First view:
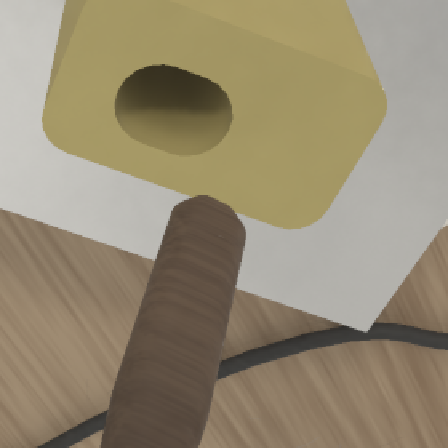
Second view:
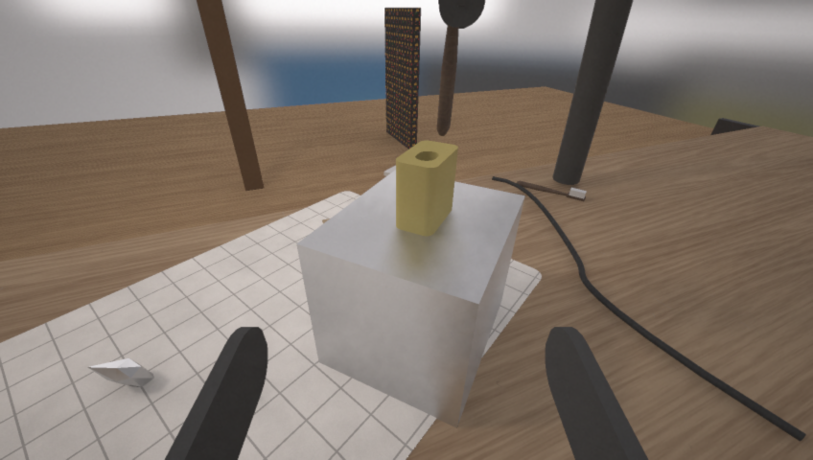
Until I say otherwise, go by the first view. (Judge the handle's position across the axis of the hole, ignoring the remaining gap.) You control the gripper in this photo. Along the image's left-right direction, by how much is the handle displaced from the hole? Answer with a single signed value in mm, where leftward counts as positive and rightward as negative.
-4.5 mm
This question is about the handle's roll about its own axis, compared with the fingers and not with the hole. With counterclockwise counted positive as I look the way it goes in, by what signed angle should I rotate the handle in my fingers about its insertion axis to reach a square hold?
21°
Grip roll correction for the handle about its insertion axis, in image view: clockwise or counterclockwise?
counterclockwise
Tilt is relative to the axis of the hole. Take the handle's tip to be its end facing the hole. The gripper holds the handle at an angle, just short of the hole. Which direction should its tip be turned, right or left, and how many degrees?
Left, 11 degrees
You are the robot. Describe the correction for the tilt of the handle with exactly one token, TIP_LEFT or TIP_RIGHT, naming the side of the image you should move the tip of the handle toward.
TIP_LEFT
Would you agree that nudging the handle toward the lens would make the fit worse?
No
